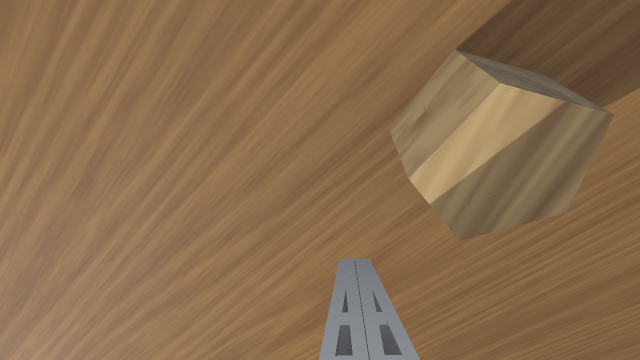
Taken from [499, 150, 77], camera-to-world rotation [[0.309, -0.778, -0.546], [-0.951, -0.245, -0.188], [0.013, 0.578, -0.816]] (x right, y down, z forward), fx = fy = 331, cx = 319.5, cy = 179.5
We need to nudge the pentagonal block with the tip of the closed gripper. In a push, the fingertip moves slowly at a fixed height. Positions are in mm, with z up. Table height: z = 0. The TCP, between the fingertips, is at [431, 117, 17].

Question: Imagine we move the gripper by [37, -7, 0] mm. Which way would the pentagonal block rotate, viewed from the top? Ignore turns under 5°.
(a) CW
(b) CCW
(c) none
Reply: a

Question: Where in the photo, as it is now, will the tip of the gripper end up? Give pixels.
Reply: [441, 178]

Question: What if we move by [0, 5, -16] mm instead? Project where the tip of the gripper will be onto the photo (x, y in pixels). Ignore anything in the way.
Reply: [334, 230]
